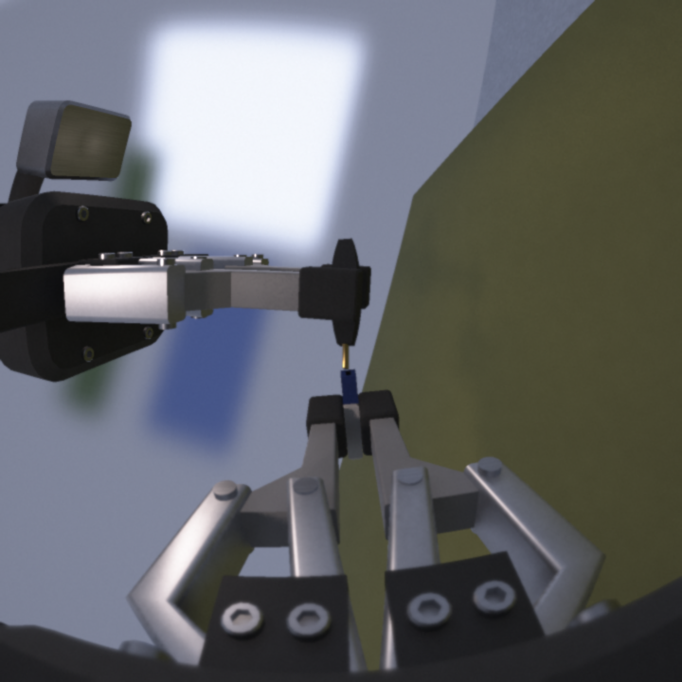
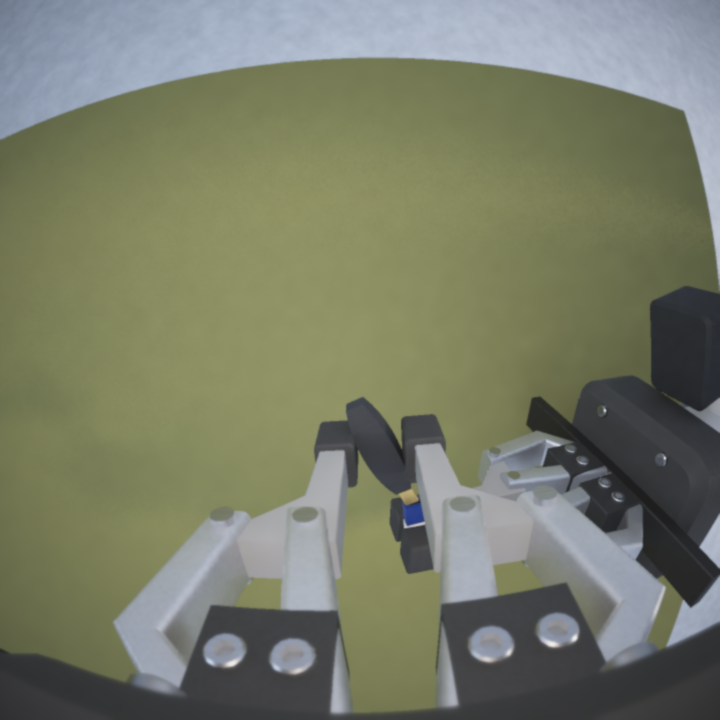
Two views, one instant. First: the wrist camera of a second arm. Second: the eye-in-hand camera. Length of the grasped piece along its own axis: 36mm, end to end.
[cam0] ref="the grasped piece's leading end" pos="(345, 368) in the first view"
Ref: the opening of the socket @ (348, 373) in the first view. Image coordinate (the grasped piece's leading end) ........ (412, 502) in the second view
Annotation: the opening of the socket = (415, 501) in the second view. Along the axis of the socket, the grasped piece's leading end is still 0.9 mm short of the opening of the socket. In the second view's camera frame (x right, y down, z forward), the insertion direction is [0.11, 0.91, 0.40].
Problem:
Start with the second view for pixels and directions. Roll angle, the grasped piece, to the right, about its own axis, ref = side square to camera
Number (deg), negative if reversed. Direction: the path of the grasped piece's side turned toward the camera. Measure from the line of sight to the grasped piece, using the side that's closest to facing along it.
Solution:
-15

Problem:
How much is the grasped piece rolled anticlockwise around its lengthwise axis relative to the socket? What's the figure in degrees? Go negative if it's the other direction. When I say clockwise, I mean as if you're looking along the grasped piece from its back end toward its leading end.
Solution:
-11

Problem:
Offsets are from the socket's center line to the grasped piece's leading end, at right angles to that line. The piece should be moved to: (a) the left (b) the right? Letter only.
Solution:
b
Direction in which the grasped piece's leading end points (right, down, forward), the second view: [0.45, 0.83, 0.33]
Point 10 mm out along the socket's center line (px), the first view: (344, 335)
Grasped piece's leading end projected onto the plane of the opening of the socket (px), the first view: (345, 372)

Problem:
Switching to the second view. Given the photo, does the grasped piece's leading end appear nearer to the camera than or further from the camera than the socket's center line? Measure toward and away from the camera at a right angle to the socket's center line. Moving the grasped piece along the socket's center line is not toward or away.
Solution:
Nearer

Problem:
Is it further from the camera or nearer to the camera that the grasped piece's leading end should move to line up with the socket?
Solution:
Further

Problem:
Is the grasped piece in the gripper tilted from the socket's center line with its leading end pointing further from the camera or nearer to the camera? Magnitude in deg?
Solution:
0°
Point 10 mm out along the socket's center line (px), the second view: (414, 476)
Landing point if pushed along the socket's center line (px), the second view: (412, 504)
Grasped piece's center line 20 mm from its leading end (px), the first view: (346, 295)

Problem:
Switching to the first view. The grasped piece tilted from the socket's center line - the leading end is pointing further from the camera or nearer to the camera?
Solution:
Nearer

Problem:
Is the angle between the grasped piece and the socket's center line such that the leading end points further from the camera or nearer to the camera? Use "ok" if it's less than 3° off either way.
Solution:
Nearer
